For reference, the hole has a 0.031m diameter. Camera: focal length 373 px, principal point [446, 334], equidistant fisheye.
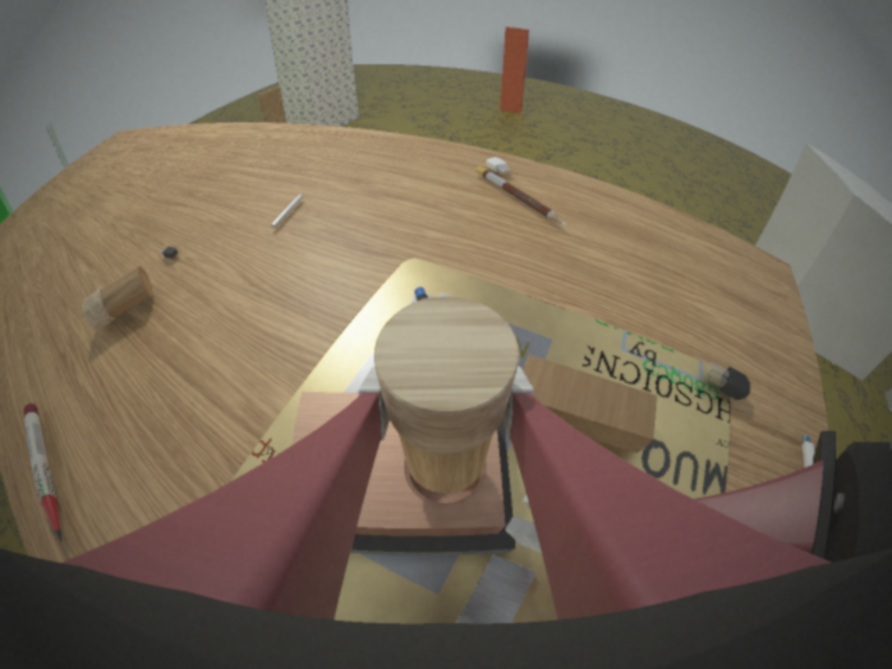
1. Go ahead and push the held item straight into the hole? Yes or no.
Yes. It's lined up and straight, so guide it straight in.
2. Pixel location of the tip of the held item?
[445, 455]
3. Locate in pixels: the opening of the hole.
[445, 466]
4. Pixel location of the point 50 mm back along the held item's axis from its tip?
[445, 390]
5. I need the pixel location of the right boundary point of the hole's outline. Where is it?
[482, 466]
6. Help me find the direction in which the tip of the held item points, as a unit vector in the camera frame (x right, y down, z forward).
[0.00, 0.63, 0.78]
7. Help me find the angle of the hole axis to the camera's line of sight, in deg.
19 deg
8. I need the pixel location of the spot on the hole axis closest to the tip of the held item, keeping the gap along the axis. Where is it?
[445, 455]
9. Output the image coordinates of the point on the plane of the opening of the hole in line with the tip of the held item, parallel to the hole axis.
[445, 466]
